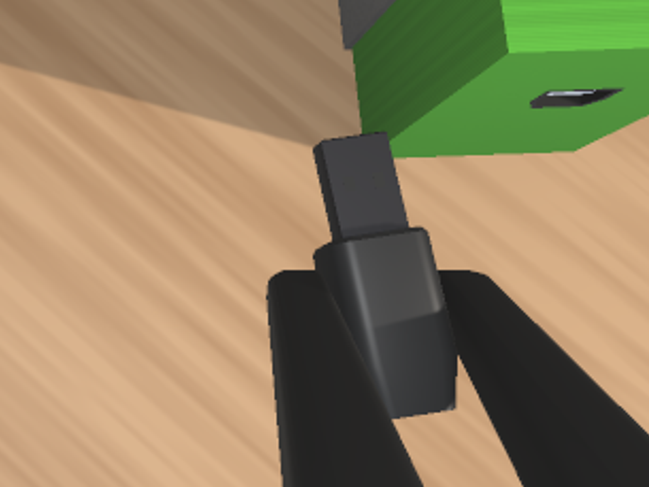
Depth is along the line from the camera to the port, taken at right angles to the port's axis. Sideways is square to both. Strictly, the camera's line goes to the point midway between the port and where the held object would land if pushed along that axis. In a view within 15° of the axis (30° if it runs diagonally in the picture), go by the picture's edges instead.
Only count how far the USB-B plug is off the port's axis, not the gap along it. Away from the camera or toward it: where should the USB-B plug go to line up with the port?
Away from it
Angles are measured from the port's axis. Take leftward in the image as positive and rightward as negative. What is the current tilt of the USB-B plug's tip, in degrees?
6°
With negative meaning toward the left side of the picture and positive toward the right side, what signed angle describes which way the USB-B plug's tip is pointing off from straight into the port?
-6°
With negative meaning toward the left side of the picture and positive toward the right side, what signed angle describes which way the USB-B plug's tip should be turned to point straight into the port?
+6°
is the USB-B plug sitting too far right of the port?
no
